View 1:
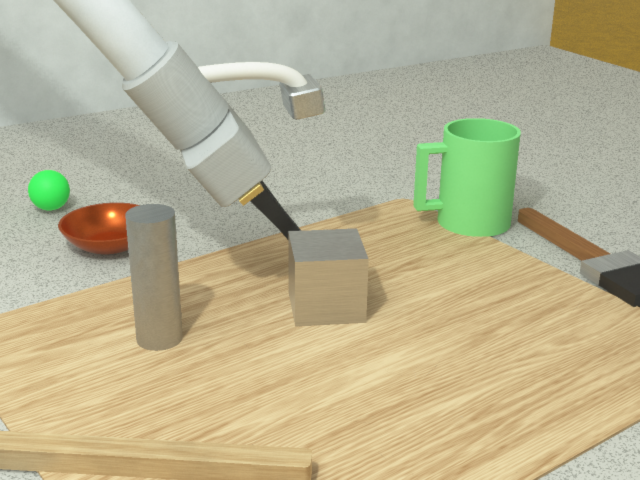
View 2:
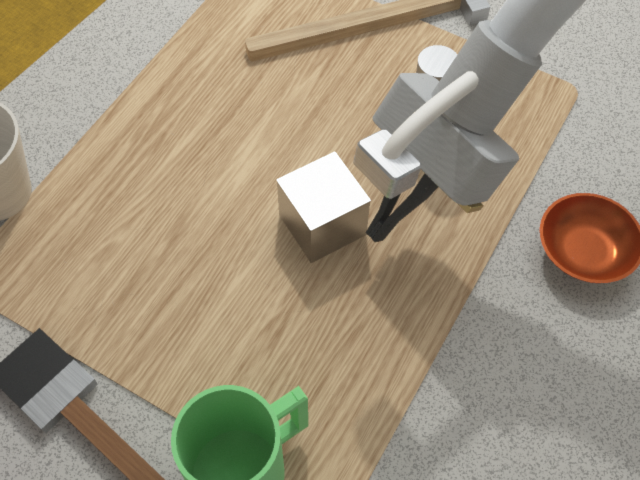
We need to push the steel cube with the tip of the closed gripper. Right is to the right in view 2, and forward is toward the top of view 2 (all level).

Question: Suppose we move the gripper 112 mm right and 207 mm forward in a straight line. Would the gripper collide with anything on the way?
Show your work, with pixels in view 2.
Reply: Path of the gripper's tip: (374, 236) to (479, 57)
Height above the table: 42 mm to 42 mm
After 39 mm, the body of the gripper hits the steel cylinder at (434, 76).
Answer: Yes.
